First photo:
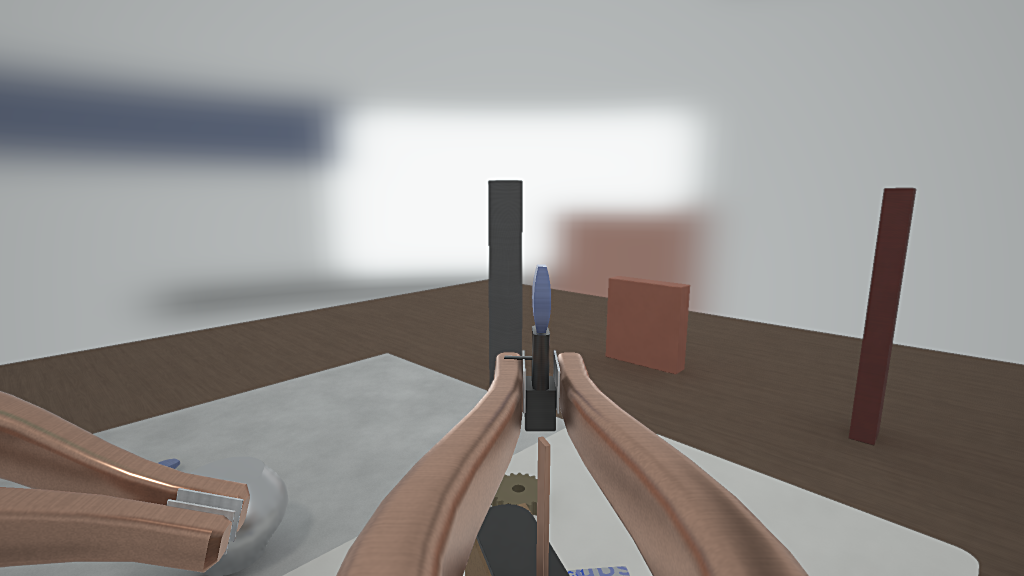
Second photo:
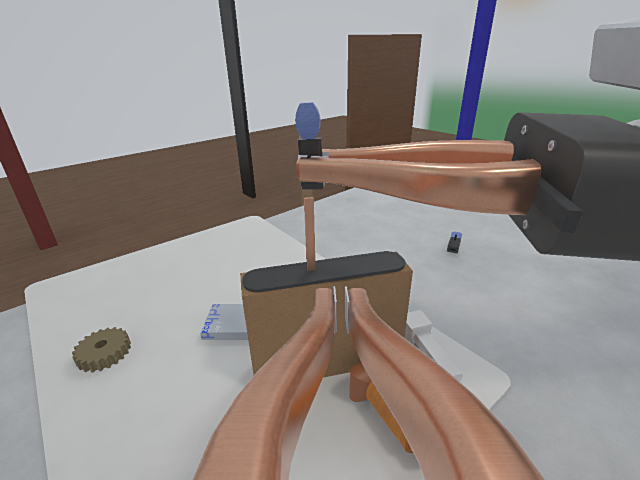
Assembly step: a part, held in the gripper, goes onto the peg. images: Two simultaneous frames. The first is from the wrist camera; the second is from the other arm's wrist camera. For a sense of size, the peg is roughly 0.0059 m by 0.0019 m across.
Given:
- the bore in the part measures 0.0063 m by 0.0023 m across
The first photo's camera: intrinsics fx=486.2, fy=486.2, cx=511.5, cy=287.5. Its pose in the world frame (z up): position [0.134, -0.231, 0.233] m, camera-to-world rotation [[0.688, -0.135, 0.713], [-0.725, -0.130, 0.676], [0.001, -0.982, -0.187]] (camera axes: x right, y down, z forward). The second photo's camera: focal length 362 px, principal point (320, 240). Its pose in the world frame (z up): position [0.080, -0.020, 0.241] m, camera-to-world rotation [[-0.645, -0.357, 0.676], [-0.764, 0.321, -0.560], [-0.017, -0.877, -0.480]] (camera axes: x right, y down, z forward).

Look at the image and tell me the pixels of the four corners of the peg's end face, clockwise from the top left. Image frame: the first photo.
(537, 437), (543, 436), (550, 445), (545, 446)
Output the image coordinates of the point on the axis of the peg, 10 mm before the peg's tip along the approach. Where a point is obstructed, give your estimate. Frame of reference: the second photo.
(308, 182)
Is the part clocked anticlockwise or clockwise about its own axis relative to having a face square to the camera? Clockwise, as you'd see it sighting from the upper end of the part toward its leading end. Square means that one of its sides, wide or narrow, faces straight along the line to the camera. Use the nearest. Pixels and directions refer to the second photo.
Clockwise
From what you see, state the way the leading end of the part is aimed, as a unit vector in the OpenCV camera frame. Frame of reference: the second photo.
[0.07, 0.88, 0.47]
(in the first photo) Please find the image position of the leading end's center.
(539, 422)
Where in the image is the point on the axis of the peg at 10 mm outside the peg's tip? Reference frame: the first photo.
(544, 410)
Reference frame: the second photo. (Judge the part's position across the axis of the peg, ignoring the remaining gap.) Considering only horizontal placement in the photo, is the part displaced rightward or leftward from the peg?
It's displaced rightward.
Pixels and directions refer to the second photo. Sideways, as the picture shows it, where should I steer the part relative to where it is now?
Further left
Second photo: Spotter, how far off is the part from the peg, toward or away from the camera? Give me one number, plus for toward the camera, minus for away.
+2.2 mm
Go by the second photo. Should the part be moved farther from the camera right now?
Yes
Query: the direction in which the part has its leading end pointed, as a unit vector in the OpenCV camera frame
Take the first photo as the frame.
[-0.01, 0.99, 0.13]
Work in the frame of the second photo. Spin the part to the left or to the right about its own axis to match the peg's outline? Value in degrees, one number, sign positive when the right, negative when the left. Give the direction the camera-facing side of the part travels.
20
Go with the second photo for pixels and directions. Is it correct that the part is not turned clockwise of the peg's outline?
No
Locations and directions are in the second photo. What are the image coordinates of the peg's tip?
(308, 198)
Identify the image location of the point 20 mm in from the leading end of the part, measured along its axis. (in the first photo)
(540, 356)
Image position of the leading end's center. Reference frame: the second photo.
(313, 187)
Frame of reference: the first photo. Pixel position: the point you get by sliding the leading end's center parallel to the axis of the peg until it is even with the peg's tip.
(539, 446)
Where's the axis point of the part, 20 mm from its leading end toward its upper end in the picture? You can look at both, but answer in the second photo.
(310, 152)
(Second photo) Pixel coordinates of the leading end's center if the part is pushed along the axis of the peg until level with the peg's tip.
(313, 199)
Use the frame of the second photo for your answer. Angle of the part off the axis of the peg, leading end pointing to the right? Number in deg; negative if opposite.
3
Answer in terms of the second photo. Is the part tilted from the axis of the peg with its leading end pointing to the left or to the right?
Right
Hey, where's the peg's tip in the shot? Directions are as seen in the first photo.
(544, 441)
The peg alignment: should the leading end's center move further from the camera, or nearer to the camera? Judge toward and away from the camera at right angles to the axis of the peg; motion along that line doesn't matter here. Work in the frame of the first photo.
Further
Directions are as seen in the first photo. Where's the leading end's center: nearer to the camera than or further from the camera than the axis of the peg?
Nearer
